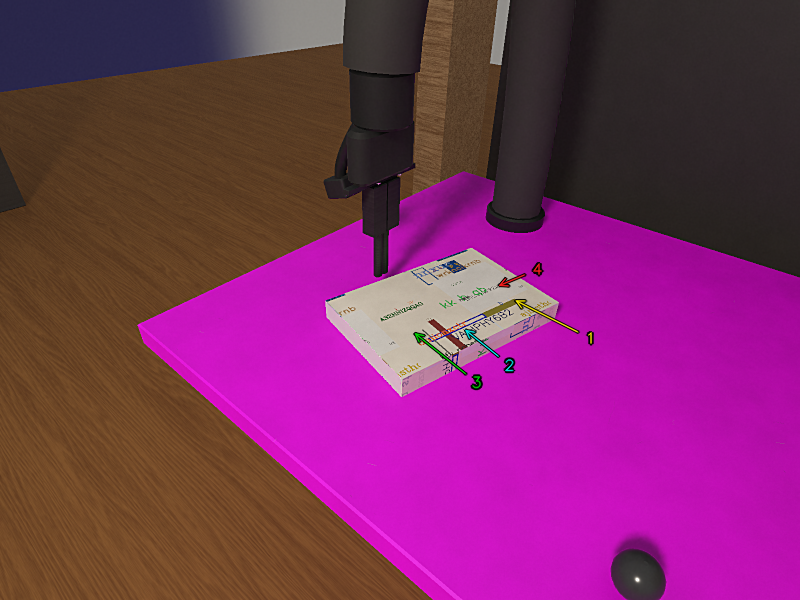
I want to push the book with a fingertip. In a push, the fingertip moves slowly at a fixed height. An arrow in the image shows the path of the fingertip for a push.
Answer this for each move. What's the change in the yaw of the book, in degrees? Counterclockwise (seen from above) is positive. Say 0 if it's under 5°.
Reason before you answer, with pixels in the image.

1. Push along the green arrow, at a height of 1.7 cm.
Center of mass: (442, 309)
Path: (465, 373) to (415, 333)
Looking along the push, its line passes 5.6 cm left of the center of mass.
Pushing on the left turns it clockwise.
Answer: -20
